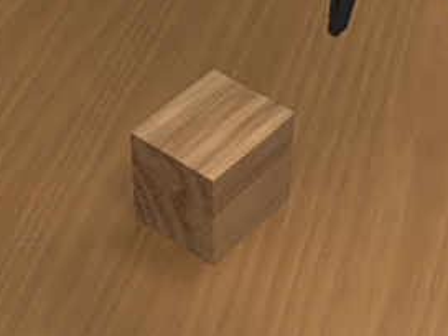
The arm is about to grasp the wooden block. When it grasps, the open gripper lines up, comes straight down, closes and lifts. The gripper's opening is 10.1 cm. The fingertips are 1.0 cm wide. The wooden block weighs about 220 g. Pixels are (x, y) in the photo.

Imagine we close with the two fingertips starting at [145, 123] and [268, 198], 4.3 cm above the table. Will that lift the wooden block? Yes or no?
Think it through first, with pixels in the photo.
Way in: clear.
The fingers overlap it by 3.0 cm from their tips.
Width at the pads: 6.3 cm
Once gripped, the pads press on it head-on.
Weight: about 220 g
Center of mass: [213, 166], 0.5 cm horizontally from the middle of where it's gripped
The pads can hold that.
Answer: Yes
